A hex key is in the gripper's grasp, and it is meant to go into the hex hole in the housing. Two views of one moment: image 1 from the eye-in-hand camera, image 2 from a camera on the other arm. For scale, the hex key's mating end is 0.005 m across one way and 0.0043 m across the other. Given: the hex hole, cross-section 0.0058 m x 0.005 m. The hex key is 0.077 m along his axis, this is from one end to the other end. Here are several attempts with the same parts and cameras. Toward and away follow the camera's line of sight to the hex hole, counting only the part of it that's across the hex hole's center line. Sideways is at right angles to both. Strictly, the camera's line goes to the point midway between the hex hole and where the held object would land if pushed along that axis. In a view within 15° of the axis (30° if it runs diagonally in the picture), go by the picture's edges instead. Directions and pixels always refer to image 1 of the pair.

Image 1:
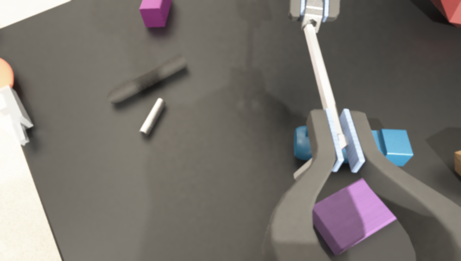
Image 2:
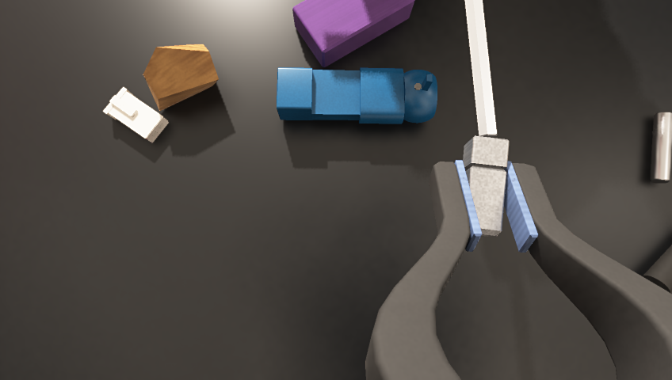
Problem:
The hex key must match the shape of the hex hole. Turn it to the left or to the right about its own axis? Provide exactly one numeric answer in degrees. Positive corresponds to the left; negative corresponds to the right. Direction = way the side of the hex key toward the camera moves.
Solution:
21
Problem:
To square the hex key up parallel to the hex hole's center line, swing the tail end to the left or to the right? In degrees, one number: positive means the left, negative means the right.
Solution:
12
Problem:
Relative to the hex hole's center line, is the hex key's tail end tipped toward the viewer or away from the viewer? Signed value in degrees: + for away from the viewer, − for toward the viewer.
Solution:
-1

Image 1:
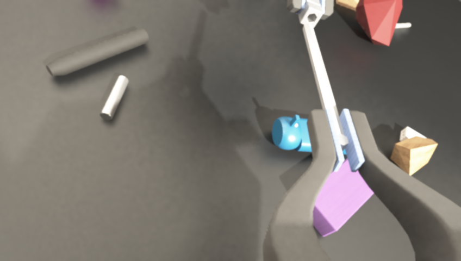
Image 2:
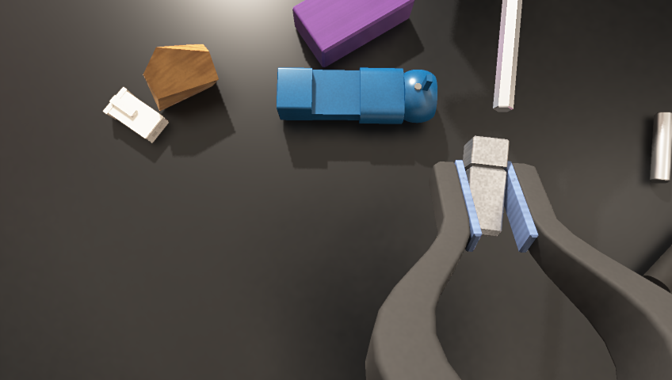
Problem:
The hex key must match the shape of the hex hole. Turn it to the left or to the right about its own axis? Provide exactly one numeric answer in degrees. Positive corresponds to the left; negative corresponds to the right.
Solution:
-14
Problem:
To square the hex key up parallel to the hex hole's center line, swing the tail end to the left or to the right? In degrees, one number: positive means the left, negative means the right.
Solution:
0
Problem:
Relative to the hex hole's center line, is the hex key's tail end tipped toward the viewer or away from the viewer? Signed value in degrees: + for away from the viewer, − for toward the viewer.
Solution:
0

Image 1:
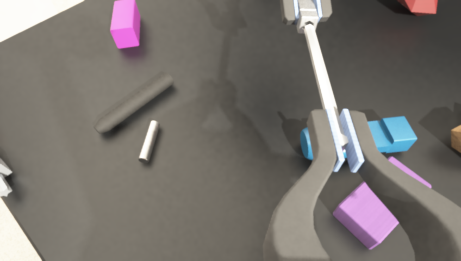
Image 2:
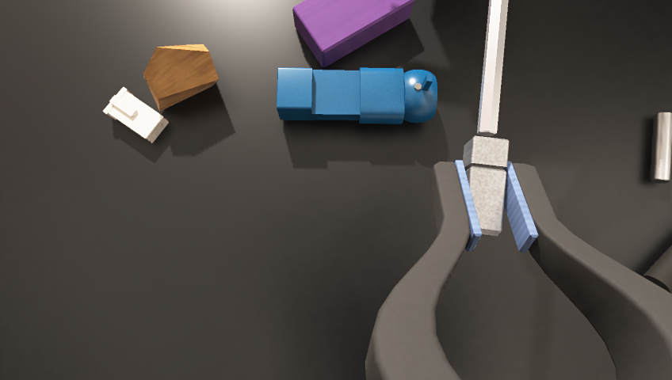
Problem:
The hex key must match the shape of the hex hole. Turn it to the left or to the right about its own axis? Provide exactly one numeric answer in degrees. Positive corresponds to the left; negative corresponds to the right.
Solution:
0
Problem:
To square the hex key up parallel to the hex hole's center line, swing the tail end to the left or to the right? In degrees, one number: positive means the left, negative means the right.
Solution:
0
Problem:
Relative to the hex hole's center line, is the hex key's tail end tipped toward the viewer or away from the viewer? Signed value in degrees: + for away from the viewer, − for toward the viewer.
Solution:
0

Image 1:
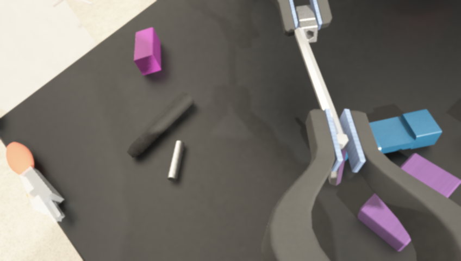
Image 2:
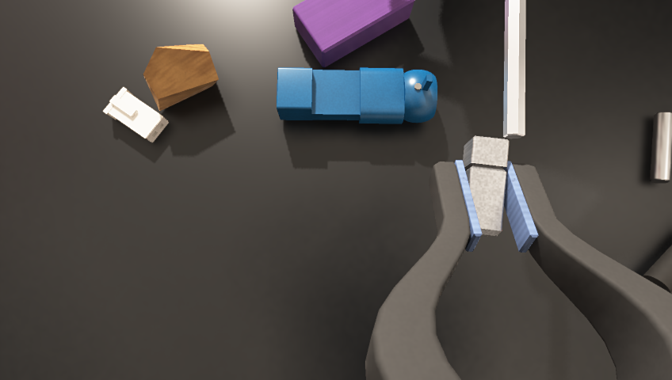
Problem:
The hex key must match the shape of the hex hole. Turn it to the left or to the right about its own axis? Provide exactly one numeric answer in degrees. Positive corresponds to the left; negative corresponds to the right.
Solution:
-2
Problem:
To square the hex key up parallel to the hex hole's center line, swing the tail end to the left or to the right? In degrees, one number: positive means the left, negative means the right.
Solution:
4
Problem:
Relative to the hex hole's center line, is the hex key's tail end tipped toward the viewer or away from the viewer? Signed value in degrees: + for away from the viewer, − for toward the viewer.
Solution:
0
